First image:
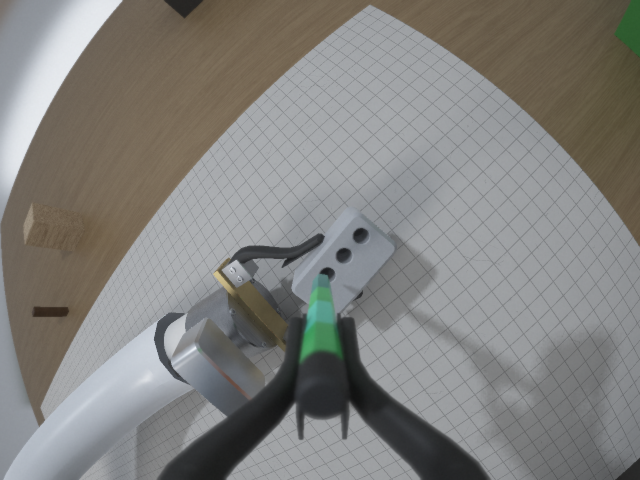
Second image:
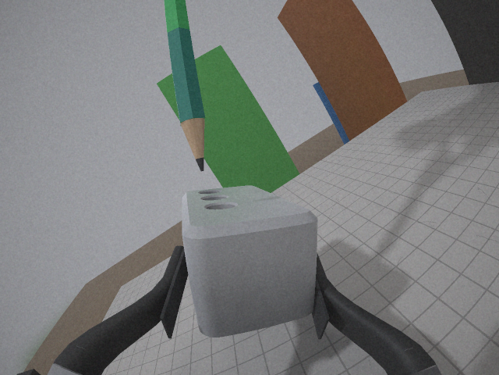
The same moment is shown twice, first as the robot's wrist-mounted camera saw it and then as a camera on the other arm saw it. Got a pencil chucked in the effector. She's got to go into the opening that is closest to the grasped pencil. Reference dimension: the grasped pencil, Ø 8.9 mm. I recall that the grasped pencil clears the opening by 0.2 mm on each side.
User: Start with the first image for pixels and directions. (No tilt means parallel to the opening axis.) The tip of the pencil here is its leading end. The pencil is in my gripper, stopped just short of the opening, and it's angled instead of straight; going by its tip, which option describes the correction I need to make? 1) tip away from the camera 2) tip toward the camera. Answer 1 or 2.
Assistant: 2
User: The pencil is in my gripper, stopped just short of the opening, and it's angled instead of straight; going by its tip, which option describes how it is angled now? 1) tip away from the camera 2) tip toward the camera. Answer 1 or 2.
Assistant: 1
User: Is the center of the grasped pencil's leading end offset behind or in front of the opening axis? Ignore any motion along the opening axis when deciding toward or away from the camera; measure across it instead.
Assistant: In front
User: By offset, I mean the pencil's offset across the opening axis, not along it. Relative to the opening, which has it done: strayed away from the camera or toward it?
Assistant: toward
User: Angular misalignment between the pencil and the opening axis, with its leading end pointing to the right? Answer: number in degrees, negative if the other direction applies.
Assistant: 0
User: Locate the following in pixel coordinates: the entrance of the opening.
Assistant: (327, 275)
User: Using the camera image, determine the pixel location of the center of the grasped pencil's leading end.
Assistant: (321, 276)
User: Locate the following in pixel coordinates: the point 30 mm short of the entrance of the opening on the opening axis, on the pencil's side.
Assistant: (329, 295)
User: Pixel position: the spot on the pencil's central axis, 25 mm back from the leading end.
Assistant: (321, 285)
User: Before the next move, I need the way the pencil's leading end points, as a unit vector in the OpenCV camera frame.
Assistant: [0.00, -0.04, 1.00]
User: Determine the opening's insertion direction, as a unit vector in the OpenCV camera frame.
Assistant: [-0.01, -0.22, 0.98]
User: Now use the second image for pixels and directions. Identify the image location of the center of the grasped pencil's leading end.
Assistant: (202, 171)
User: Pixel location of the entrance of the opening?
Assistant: (220, 205)
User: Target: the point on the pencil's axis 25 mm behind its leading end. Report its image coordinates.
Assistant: (187, 94)
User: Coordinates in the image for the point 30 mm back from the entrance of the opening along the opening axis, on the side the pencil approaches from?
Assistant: (214, 108)
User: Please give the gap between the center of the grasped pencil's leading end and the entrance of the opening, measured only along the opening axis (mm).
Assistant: 11
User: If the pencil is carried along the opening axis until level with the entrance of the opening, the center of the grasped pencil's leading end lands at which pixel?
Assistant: (205, 207)
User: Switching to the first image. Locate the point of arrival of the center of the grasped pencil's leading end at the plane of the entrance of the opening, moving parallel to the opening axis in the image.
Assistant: (321, 270)
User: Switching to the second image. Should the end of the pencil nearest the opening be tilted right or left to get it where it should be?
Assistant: left
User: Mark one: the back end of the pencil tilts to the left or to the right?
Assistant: left
